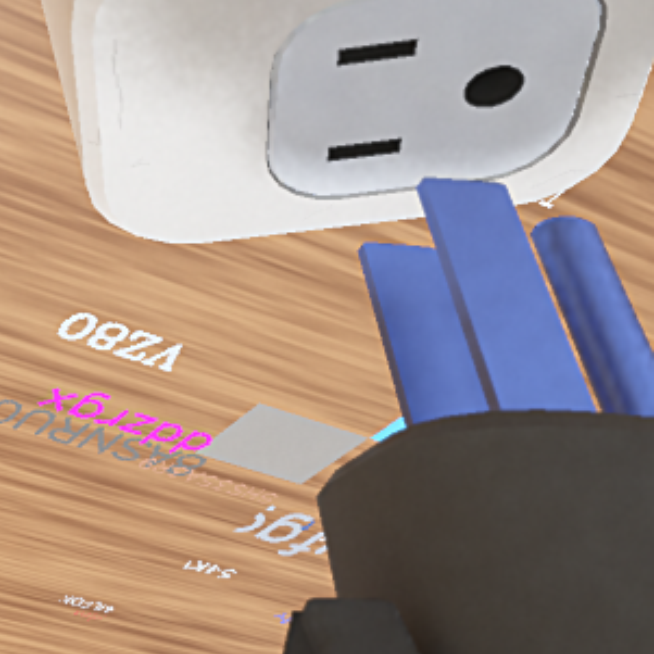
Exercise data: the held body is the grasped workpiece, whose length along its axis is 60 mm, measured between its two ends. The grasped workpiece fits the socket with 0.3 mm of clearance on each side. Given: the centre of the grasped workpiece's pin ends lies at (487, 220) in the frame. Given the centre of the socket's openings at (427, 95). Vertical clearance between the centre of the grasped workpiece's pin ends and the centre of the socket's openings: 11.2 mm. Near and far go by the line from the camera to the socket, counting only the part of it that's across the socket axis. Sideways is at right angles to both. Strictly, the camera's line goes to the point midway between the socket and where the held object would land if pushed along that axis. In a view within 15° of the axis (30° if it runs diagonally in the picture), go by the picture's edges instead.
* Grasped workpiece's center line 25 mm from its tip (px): (624, 584)
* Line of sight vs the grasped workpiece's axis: 67 degrees
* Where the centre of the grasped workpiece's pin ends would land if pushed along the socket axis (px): (421, 122)
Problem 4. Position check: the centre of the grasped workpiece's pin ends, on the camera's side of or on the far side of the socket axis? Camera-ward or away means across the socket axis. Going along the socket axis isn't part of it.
Far side
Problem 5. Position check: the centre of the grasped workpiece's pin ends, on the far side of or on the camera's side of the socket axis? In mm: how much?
Far side, 3.0 mm
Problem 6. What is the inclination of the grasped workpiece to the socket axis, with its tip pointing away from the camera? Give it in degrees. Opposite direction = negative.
-9
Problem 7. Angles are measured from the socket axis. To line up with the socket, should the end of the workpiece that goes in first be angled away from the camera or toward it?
away
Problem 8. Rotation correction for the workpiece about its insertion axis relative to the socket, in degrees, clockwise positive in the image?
-11
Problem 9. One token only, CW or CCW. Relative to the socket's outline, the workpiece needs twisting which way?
CCW
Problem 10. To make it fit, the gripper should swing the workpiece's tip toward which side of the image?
Left
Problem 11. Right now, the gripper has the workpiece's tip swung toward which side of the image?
Right
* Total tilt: 16 degrees
